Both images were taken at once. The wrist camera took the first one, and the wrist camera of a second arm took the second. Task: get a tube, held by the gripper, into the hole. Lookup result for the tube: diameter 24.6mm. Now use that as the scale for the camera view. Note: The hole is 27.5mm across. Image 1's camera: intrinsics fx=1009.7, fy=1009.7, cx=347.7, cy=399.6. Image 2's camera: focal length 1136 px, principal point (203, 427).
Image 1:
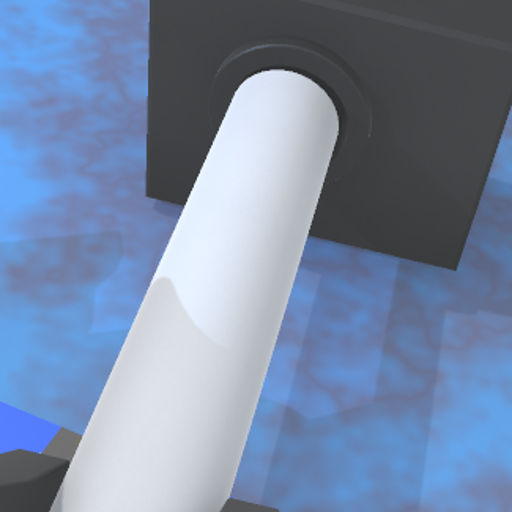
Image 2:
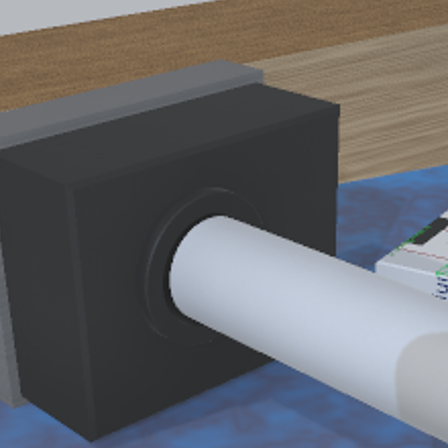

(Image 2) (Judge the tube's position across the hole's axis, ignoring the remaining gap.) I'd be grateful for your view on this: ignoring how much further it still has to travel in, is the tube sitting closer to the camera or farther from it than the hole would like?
closer
